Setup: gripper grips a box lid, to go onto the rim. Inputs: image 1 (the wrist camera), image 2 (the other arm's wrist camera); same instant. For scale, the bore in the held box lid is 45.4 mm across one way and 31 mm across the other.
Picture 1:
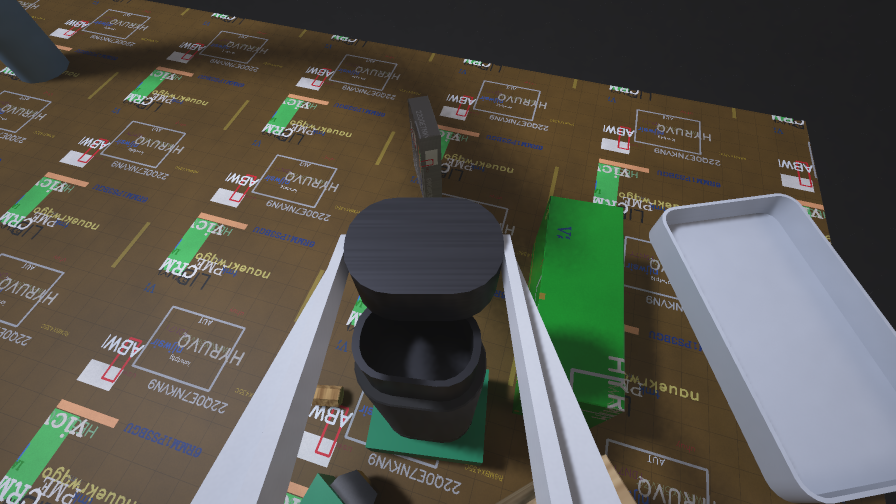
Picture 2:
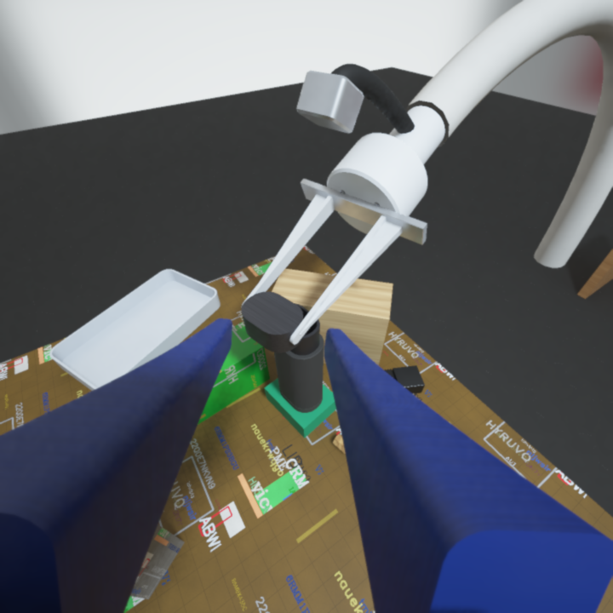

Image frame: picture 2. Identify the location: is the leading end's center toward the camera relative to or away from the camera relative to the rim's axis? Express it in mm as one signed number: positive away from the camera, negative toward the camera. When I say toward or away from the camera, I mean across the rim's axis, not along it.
-13.0
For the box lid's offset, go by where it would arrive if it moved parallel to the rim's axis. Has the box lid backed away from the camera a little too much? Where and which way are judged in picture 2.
No
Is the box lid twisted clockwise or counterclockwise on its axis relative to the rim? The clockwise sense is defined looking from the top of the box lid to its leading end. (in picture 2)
Counterclockwise
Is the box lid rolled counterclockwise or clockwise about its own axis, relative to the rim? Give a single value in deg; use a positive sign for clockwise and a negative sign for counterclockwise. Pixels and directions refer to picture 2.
-7
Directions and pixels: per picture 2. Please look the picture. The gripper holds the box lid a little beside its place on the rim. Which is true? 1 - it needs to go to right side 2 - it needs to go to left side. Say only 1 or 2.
1
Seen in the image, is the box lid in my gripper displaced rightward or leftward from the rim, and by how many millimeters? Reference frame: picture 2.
Leftward, 18.8 mm
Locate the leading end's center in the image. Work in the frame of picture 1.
[427, 274]
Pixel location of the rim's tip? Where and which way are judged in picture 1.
[416, 339]
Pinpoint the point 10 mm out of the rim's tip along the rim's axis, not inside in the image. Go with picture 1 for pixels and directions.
[414, 329]
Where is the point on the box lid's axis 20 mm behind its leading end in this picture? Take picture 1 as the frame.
[424, 245]
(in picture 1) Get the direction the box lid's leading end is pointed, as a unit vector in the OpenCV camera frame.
[0.00, 0.51, 0.86]
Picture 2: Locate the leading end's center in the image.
[274, 330]
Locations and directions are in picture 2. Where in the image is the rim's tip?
[296, 319]
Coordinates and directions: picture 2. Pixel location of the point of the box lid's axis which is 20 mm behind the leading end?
[272, 313]
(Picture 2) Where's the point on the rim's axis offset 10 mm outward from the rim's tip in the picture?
[295, 311]
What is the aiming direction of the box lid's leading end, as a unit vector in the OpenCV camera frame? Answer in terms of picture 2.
[0.01, 0.69, 0.72]
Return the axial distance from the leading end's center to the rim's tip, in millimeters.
4.1 mm
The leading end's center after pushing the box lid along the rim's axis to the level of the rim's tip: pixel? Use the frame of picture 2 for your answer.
[274, 333]
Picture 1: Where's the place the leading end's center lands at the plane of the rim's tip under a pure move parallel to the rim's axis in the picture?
[427, 279]
